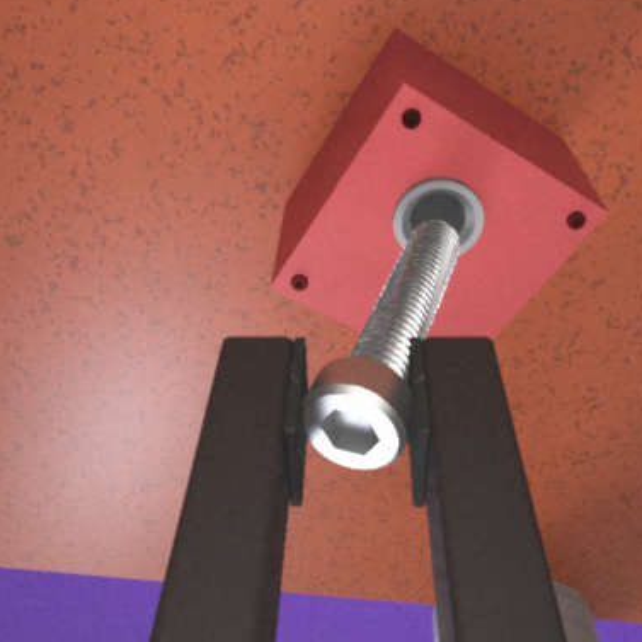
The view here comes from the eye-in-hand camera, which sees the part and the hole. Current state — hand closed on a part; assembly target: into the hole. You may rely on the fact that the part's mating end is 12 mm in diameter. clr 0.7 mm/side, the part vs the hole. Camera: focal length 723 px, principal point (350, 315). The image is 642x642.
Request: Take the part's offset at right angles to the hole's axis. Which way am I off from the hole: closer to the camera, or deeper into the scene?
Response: Deeper into the scene.

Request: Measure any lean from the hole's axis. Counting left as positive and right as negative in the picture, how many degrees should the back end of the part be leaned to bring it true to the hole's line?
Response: -17.2°

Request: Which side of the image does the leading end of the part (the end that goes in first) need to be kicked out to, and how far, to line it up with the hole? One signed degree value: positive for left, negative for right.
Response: 17.2°

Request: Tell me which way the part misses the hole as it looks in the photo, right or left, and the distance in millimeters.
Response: Left, 1.3 millimeters

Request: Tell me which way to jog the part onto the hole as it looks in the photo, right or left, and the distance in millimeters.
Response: Right, 1.3 millimeters
